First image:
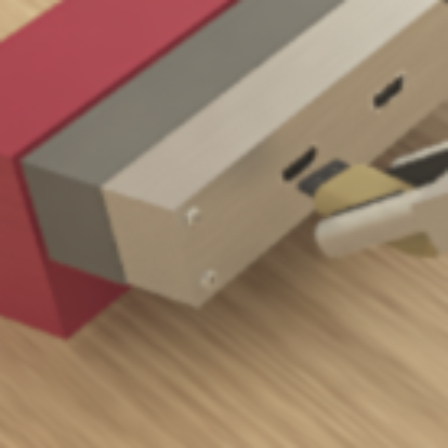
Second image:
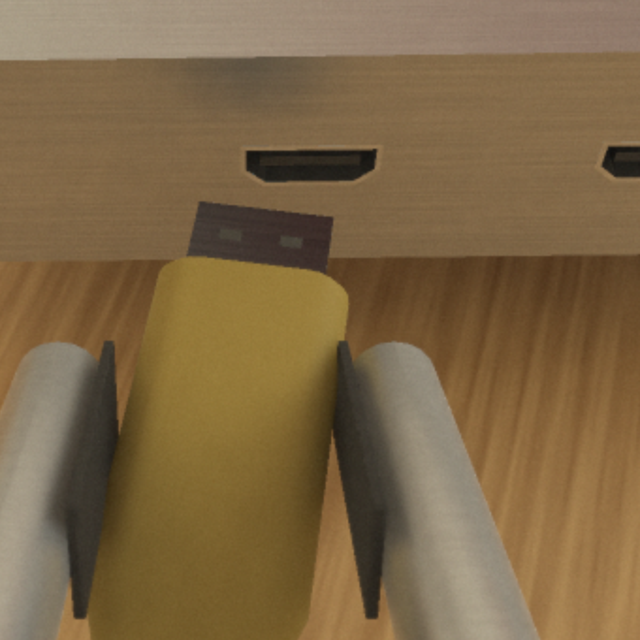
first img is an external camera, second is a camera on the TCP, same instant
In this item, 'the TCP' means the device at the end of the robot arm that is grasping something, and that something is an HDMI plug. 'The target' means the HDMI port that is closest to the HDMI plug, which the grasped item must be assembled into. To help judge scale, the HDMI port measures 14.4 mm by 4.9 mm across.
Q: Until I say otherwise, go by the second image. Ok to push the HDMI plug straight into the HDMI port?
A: Not yet. Swing the HDMI plug's tail end 9° right, pivoting on its tip. Move the HDMI plug 5.1 mm right and 3.0 mm to the far side. Then guide it straight in.
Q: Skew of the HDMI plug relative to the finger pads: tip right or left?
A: Right
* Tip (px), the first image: [316, 177]
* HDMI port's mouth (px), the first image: [299, 165]
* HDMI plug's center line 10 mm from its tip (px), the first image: [342, 189]
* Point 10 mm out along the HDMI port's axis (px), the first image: [328, 174]
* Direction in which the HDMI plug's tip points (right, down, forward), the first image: [-0.75, -0.34, 0.56]
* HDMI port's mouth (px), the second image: [310, 165]
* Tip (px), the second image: [265, 222]
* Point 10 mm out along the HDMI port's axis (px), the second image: [314, 233]
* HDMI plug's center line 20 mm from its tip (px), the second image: [236, 378]
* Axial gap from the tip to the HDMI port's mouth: 10.7 mm
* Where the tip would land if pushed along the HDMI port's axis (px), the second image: [264, 148]
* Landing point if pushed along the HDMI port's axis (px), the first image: [285, 167]
